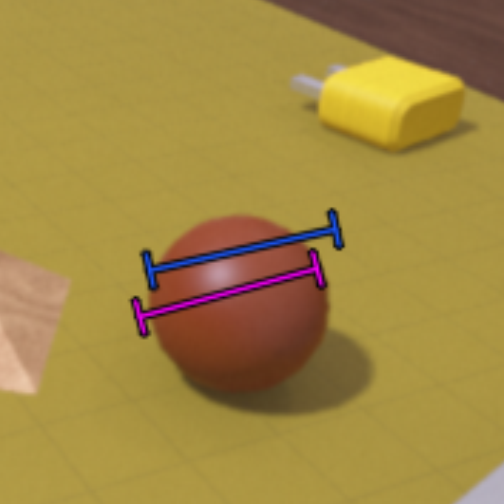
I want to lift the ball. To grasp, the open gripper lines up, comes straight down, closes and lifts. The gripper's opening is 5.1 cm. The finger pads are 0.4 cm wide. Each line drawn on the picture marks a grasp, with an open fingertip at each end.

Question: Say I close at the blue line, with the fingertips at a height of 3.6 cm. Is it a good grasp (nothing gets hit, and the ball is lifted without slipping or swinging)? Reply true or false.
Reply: false
